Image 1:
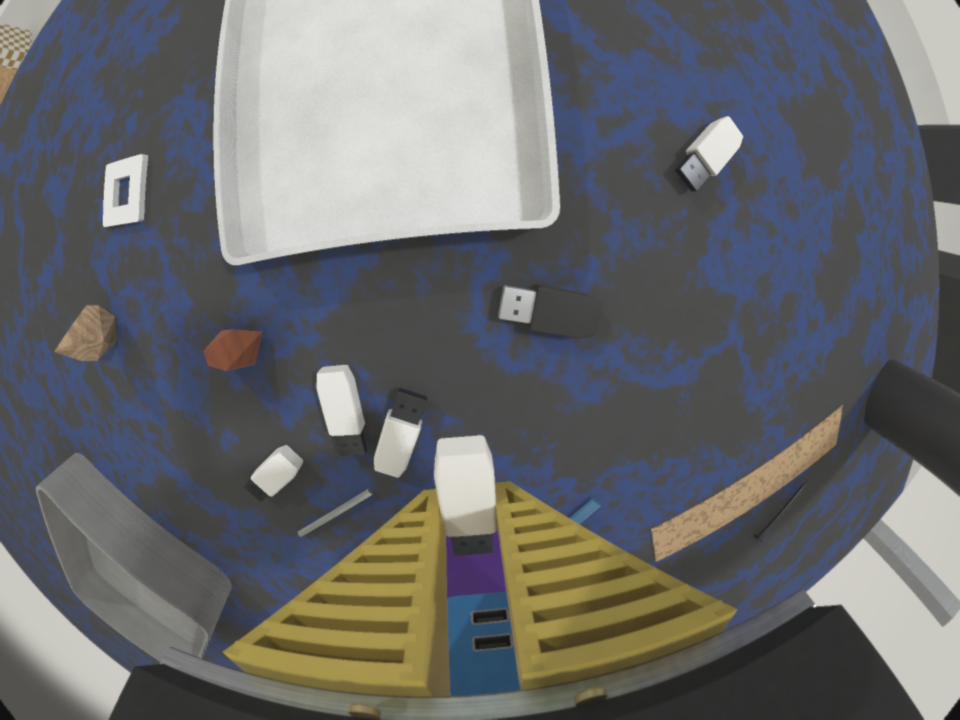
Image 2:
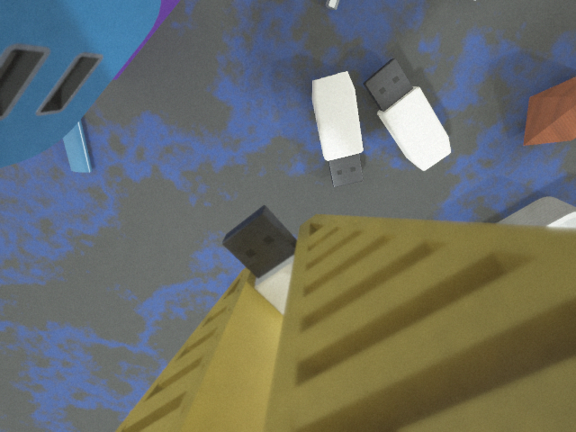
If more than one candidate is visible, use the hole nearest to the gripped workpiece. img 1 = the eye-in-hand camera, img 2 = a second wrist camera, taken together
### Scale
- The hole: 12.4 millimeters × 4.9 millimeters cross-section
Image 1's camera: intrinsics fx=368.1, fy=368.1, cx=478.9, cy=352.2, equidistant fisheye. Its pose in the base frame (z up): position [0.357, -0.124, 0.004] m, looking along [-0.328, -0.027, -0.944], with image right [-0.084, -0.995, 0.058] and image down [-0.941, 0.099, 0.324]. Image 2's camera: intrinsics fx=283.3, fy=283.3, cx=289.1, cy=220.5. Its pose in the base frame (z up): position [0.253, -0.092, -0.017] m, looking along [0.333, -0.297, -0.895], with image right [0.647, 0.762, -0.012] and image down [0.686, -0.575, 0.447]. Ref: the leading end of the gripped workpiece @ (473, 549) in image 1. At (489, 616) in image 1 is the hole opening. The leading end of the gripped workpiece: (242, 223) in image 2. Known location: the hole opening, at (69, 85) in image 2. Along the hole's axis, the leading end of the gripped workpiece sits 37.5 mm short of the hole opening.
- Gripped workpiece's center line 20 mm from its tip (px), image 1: (468, 504)
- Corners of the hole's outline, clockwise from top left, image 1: (472, 612), (506, 609), (507, 619), (473, 623)
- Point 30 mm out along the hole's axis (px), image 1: (483, 571)
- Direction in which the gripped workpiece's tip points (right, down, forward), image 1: [0.07, 0.93, 0.35]
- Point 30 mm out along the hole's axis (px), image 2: (205, 212)
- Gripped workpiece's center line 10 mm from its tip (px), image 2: (273, 254)
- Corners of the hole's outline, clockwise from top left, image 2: (80, 55), (100, 58), (61, 109), (39, 112)
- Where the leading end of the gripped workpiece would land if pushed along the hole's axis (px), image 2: (90, 75)
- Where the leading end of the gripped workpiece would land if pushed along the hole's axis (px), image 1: (483, 609)
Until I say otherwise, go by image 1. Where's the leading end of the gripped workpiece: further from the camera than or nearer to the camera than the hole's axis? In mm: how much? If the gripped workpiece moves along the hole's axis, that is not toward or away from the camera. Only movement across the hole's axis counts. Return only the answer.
3 mm further
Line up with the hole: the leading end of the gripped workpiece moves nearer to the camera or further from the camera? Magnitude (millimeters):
3 mm nearer
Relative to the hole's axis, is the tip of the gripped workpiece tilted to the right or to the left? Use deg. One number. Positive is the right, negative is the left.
-1
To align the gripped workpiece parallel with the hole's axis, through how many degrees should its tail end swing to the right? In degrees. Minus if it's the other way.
-1
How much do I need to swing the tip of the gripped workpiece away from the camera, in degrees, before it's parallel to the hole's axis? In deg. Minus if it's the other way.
-1
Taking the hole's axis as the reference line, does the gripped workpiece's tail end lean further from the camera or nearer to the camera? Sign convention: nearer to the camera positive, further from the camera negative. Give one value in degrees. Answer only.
1
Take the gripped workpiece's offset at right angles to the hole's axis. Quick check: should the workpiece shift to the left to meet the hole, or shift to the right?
It should shift to the right.
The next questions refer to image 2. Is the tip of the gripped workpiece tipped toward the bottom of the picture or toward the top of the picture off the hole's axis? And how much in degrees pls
2 degrees up
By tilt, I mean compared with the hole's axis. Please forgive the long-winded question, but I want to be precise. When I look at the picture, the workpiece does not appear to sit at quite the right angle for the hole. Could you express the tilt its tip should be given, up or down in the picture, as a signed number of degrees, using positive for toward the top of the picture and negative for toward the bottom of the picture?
-2°
